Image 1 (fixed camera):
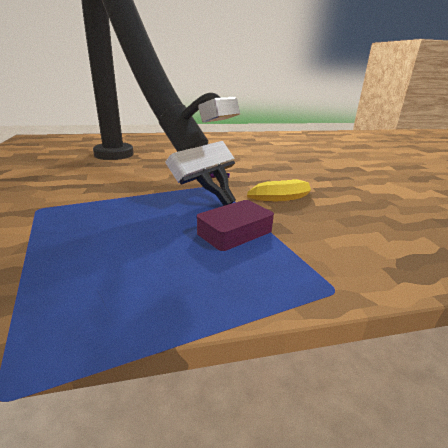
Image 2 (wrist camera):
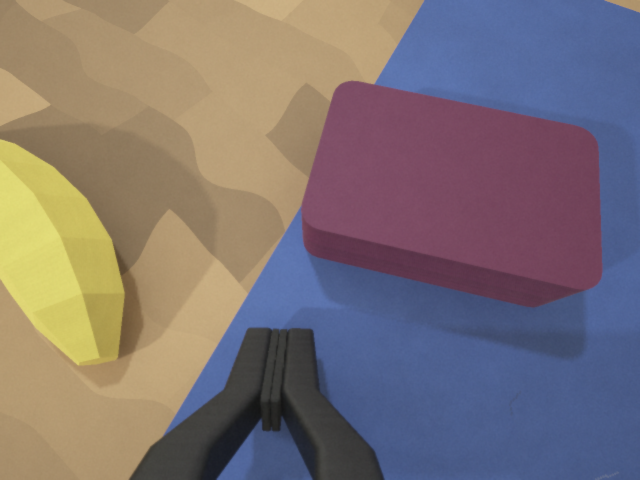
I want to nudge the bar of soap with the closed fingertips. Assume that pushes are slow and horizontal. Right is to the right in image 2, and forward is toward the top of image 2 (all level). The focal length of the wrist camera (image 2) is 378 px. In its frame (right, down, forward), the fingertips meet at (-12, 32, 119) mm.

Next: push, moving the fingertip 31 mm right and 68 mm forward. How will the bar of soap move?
It slides, and turns clockwise by about 35° (seen from above).
